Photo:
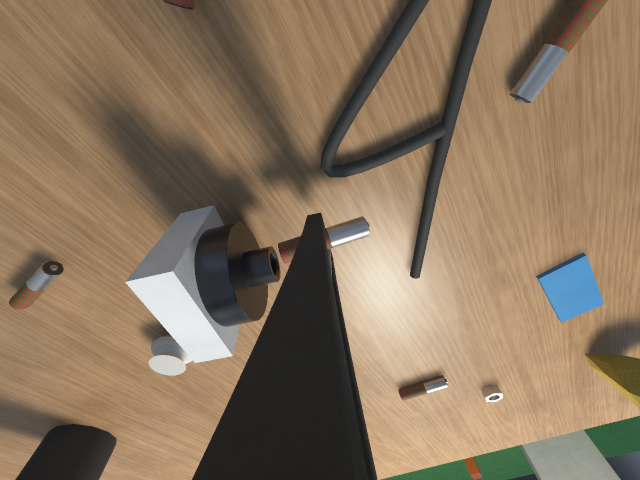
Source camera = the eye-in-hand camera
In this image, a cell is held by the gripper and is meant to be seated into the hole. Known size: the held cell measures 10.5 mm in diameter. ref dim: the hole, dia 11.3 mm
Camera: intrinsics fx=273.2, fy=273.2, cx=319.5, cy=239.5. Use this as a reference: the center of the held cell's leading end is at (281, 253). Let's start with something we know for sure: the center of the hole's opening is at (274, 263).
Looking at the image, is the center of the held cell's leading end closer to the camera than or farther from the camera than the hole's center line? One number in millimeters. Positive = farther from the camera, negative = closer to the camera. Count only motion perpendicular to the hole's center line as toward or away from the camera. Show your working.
Tip at (281, 253), hole at (274, 263)
Gap along the axis ≈ 5.1 mm
Pushed straight in, it lands at (271, 255)
Its miss has a component of 1.9 px closer to the camera
Scale that way ≈ 0.56 px/mm
Offset = 1.9 / 0.56 = 3.4 mm
=> -3.4
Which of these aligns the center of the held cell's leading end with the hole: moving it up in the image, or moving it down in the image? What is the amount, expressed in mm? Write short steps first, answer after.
Tip at (281, 253), hole at (274, 263)
Gap along the axis ≈ 5.1 mm
Pushed straight in, it lands at (271, 255)
Its miss has a component of 8.6 px up in the image
Scale that way ≈ 2.02 px/mm
Offset = 8.6 / 2.02 = 4.3 mm
=> down, 4.3 mm
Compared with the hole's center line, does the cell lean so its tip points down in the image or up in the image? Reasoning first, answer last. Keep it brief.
Tip at (281, 253)
30 mm back along its center line: (339, 234)
If it were straight, that would be at (341, 240)
The difference has a component of 6.0 px up in the image
At about 2.06 px/mm, that's 6.0 / 2.06 = 2.9 mm
Its rear end leans asin(2.9 / 30) = 6° that way, so its tip points down in the image
=> down
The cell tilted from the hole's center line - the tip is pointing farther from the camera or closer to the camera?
closer
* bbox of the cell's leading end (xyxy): [277, 243, 284, 263]
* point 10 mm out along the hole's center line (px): (293, 259)
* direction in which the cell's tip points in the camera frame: [-0.95, 0.31, -0.03]
